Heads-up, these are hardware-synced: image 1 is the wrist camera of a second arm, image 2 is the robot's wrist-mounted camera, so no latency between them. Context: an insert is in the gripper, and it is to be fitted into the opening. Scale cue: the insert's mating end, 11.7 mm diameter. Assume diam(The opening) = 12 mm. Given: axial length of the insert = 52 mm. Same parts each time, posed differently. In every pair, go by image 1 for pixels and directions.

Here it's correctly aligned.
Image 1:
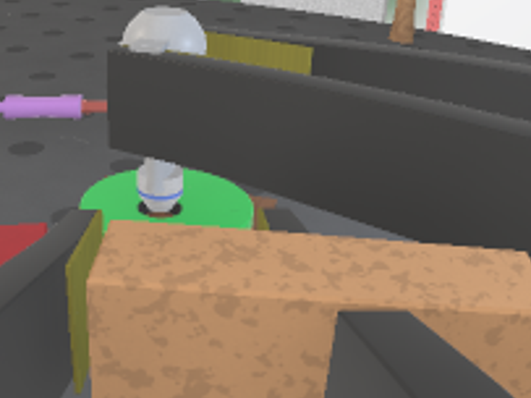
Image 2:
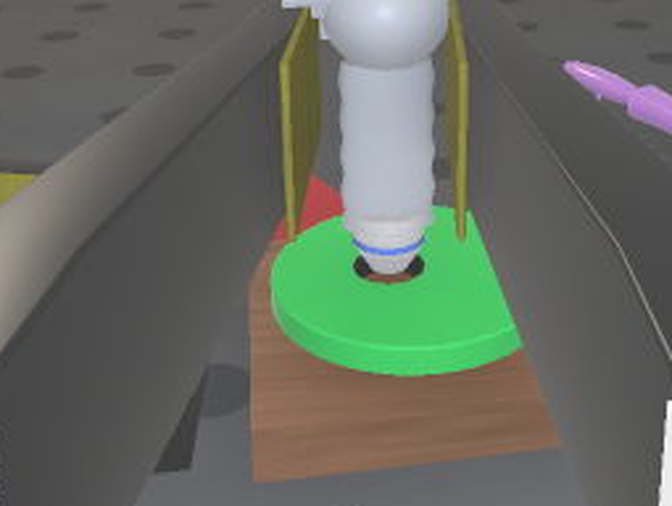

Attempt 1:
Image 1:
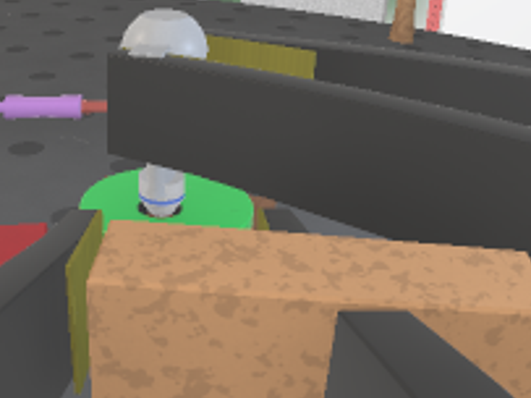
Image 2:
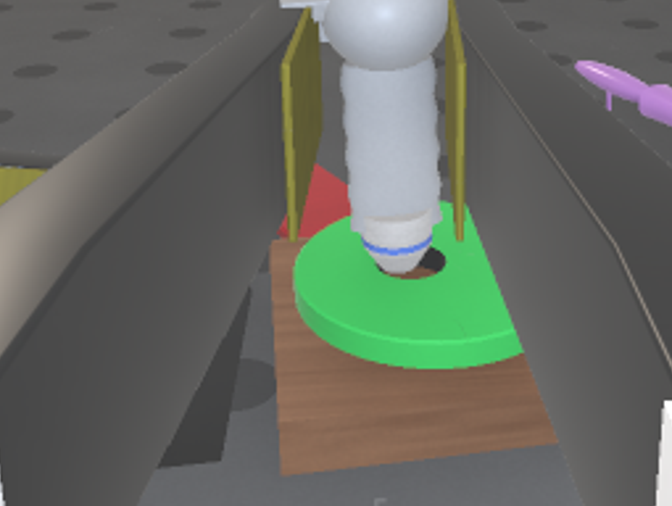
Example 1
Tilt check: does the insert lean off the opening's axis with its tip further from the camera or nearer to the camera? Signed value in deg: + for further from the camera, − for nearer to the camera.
+2.3
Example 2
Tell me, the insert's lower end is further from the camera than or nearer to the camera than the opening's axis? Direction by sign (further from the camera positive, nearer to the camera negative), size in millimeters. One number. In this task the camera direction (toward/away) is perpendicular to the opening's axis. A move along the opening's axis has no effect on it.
-2.4

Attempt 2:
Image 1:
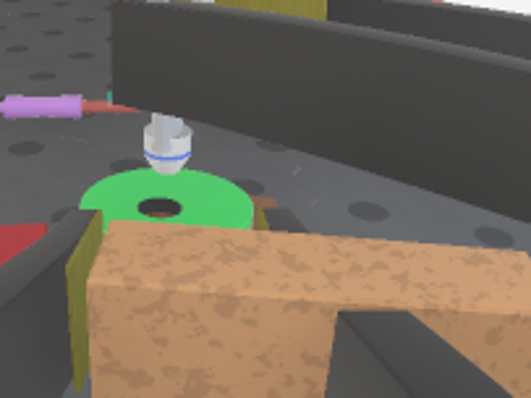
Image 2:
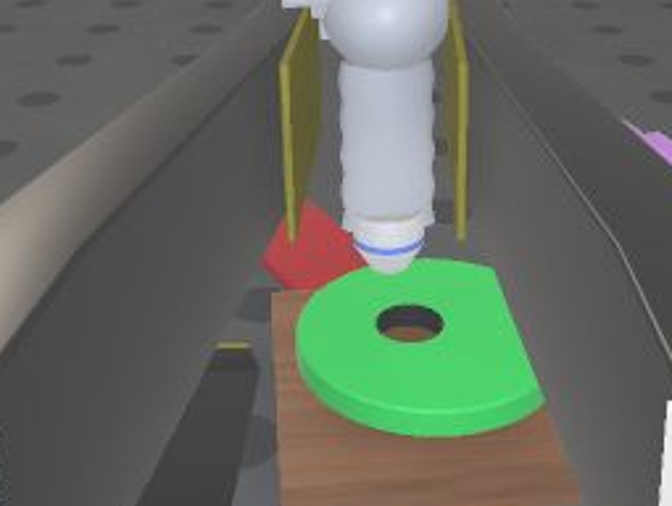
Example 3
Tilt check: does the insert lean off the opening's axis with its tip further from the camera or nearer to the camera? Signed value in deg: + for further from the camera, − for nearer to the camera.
+1.2
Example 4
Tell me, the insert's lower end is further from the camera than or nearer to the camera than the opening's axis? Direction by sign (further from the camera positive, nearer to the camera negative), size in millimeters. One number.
-4.7

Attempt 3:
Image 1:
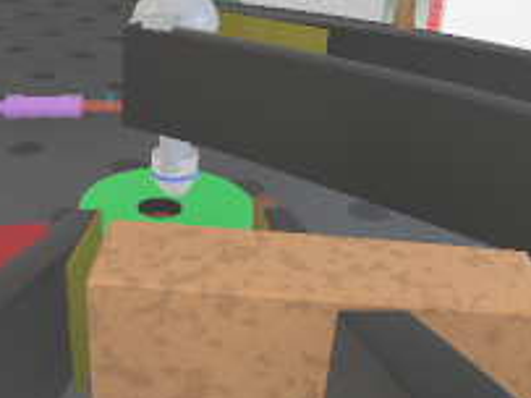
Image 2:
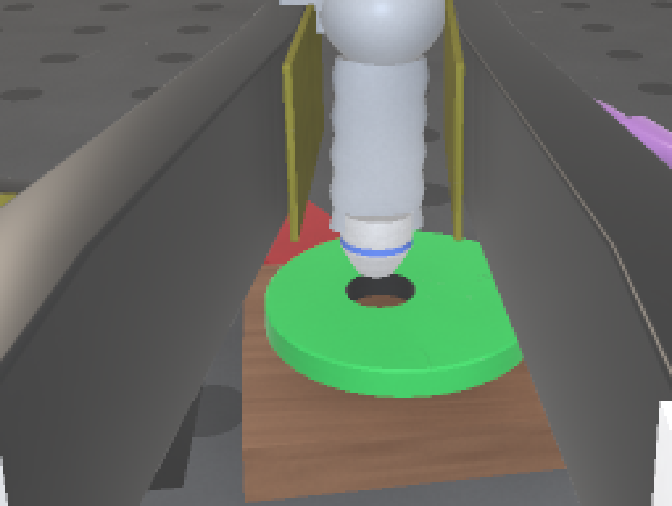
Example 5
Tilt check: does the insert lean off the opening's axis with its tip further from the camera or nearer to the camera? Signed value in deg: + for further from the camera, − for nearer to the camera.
-2.2
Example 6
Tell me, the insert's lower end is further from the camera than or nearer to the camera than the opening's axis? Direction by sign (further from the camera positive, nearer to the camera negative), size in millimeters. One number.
-2.4
